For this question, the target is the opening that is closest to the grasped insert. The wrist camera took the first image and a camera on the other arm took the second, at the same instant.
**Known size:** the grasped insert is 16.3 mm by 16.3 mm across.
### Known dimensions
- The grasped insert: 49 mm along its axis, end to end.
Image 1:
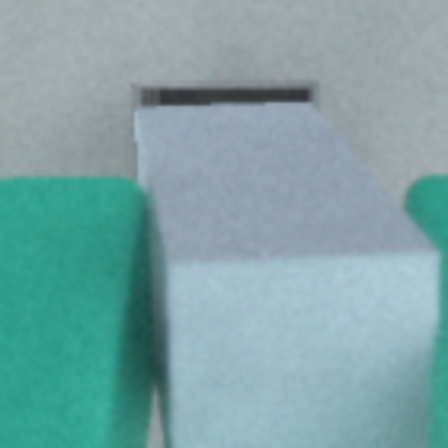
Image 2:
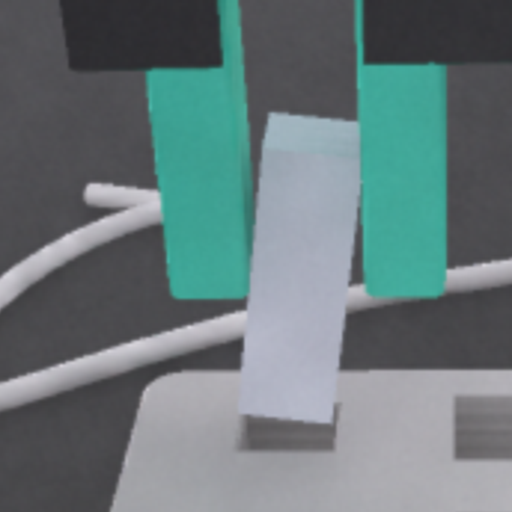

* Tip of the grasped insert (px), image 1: (225, 189)
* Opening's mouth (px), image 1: (227, 173)
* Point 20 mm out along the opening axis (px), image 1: (219, 228)
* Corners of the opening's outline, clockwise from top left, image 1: (139, 89), (312, 89), (312, 254), (144, 255)
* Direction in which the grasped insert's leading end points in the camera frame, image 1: [-0.14, -0.26, 0.96]
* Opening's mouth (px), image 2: (288, 426)
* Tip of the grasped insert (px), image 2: (287, 396)
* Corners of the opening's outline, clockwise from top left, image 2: (245, 404), (338, 403), (334, 449), (237, 449)
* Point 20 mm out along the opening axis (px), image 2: (284, 325)
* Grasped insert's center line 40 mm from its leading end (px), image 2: (310, 186)
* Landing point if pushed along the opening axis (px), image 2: (288, 426)
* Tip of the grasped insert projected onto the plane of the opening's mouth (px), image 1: (227, 174)
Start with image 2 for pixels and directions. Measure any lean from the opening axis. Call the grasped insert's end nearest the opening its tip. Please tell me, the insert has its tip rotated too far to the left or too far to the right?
Too far to the left.
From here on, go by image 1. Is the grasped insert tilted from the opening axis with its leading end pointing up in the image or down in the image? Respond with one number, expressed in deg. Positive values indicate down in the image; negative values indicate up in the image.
0
